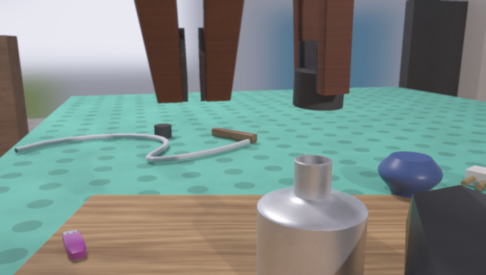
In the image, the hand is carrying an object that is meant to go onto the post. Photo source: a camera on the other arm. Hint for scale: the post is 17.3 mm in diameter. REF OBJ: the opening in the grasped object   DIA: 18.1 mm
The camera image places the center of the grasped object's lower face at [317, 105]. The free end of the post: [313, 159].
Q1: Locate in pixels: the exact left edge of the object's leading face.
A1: [292, 104]

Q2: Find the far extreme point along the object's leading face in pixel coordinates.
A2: [317, 101]

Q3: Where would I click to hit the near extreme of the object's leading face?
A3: [317, 110]

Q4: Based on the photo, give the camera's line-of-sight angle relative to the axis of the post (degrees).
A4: 74°

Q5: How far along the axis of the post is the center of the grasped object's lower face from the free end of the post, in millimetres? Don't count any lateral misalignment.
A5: 25 mm

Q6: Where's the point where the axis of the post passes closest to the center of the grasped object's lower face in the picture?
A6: [315, 105]

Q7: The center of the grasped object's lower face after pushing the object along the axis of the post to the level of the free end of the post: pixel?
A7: [315, 159]

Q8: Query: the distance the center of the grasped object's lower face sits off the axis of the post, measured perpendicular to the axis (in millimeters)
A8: 1 mm
